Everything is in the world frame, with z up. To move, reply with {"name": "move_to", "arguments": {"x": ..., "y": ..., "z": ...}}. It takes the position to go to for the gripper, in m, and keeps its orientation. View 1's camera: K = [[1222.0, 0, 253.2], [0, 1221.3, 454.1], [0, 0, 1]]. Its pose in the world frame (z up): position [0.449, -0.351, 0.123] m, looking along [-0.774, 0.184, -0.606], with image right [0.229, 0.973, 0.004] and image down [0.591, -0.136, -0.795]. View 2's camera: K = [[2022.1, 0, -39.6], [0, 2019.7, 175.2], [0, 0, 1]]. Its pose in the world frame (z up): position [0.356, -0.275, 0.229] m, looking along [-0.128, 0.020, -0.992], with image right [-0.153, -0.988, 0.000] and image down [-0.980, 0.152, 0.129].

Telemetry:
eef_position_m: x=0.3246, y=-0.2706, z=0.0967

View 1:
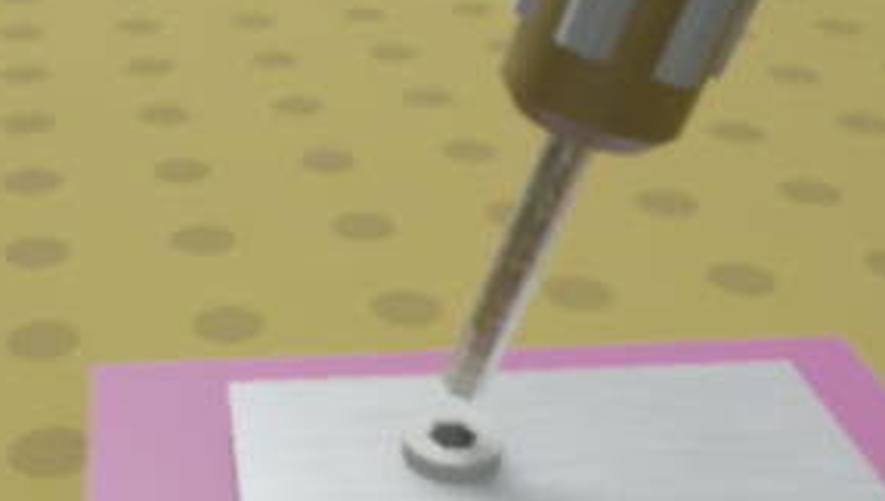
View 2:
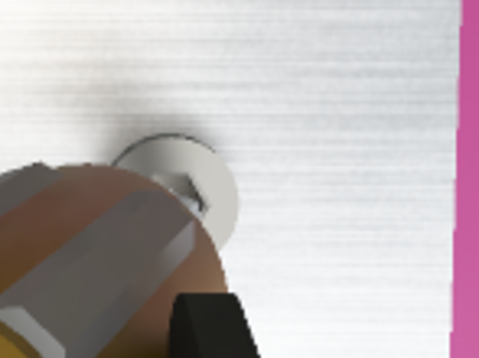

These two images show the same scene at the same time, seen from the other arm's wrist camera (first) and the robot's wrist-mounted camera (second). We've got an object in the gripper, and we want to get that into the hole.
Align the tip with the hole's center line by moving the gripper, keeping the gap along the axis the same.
{"name": "move_to", "arguments": {"x": 0.3250, "y": -0.2711, "z": 0.0967}}
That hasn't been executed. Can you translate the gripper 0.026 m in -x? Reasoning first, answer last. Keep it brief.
Now at x=0.3246, y=-0.2706, z=0.0967
Move by x=-0.0260, y=0.0000, z=0.0000
x: 0.3246 - 0.0260 = 0.2986
y: -0.2706 + 0.0000 = -0.2706
z: 0.0967 + 0.0000 = 0.0967
So: {"name": "move_to", "arguments": {"x": 0.2986, "y": -0.2706, "z": 0.0967}}
